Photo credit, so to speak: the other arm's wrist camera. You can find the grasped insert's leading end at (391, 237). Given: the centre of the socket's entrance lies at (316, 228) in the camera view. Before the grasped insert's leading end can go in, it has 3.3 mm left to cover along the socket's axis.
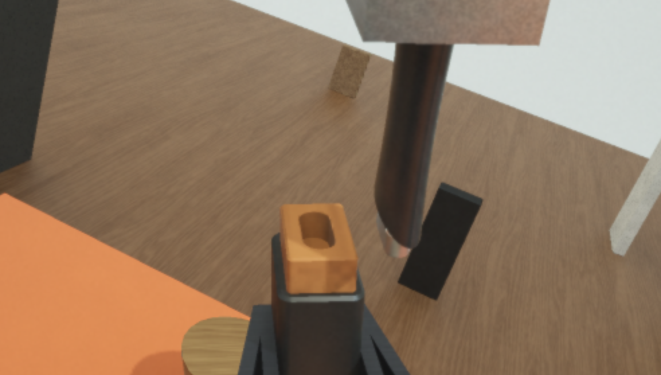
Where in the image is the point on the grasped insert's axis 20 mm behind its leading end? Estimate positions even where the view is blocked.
(410, 121)
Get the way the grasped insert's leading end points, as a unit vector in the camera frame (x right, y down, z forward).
[-0.03, 0.87, 0.50]
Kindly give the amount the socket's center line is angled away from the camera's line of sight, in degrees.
59.3
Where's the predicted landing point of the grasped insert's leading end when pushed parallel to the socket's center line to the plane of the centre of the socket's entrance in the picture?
(390, 255)
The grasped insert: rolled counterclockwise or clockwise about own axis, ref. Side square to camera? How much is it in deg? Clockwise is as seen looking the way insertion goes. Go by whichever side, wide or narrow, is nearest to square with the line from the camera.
15.4 degrees counterclockwise
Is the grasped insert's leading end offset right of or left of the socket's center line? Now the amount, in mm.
11.9 mm right
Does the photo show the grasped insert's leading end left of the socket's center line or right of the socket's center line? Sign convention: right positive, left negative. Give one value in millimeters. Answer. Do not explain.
11.9
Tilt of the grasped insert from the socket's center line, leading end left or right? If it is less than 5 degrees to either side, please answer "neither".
neither
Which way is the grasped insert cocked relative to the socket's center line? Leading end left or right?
Left
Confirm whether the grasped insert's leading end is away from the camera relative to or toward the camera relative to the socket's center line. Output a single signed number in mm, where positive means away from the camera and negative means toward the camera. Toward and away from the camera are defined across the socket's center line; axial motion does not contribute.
-6.4
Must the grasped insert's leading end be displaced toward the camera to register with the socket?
No
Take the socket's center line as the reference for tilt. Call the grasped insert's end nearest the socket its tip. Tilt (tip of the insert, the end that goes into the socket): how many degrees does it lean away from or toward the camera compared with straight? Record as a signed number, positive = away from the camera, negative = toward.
4.2°
